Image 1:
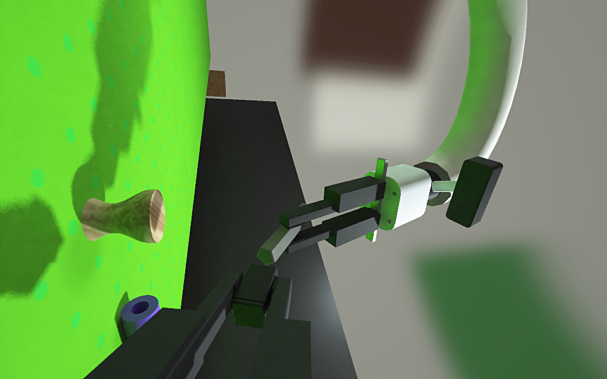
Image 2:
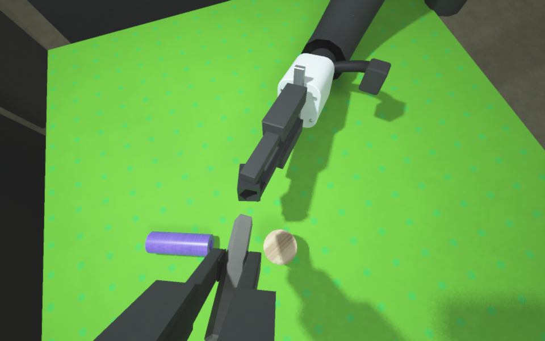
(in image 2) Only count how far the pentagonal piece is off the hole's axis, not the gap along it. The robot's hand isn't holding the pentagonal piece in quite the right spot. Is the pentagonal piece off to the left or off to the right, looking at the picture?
It's off to the left.
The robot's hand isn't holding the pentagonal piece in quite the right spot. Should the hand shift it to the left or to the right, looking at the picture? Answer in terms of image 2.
It should shift it to the right.
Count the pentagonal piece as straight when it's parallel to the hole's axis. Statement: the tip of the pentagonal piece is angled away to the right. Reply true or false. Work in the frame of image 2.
true
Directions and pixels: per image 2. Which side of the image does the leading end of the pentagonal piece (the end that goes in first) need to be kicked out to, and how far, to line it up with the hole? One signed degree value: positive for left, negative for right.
6°
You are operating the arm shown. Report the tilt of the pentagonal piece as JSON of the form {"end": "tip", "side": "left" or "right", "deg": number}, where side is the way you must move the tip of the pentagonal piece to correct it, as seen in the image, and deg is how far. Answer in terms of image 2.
{"end": "tip", "side": "left", "deg": 6}
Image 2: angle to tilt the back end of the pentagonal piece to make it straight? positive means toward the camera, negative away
-12°
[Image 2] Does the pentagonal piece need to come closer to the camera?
Yes.
